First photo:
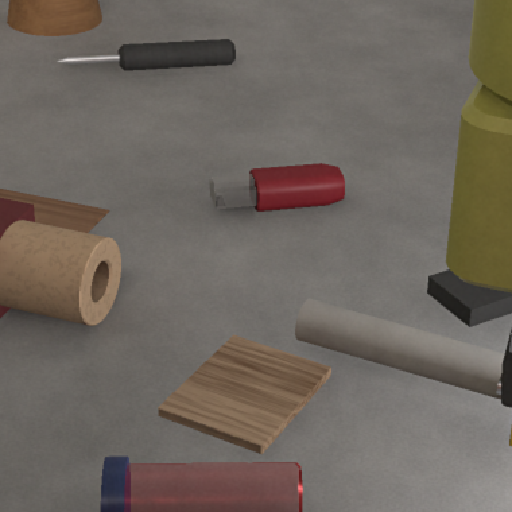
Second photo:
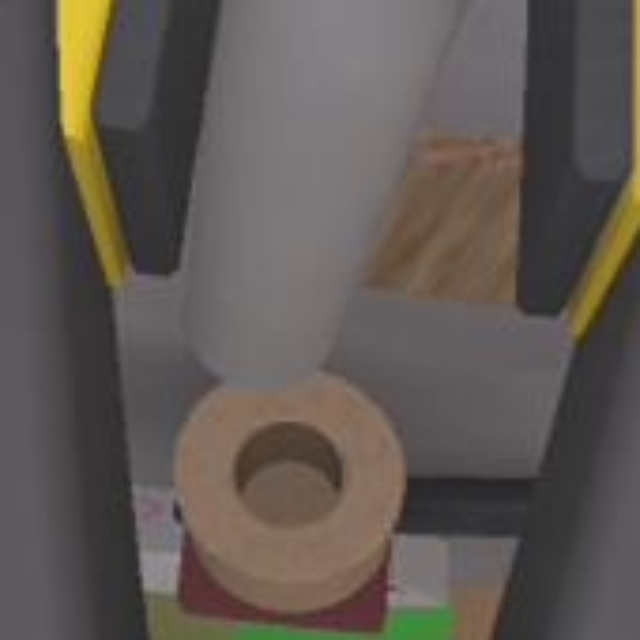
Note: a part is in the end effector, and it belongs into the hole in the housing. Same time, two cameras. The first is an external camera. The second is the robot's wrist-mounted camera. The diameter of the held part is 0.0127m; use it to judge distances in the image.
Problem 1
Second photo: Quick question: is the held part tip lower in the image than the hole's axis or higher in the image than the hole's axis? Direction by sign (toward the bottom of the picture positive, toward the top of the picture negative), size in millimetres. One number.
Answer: 1.1
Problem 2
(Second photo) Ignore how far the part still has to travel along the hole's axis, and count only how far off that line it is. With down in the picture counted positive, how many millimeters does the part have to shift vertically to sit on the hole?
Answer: -1.1 mm
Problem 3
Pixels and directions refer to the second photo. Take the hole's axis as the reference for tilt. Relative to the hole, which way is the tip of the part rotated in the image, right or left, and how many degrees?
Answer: Left, 5 degrees
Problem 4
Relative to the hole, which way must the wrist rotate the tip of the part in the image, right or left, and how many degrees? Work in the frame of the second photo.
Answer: Right, 5 degrees
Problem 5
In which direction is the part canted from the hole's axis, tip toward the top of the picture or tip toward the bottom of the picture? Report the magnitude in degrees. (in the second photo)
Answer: 1° down
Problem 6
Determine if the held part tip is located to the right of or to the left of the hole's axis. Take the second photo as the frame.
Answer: Left
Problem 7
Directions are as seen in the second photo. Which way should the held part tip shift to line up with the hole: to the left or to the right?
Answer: Right
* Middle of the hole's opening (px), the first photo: (101, 282)
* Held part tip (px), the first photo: (304, 319)
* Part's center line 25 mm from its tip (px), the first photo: (383, 342)
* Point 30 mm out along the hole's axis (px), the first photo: (192, 301)
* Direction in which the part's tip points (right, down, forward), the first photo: [-0.92, -0.25, 0.31]
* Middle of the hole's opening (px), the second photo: (288, 470)
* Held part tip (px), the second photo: (260, 317)
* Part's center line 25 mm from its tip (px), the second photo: (288, 206)
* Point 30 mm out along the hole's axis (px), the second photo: (287, 410)
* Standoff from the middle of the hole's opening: 64.8 mm
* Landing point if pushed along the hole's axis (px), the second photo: (271, 478)
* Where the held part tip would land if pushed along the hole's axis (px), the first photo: (104, 275)
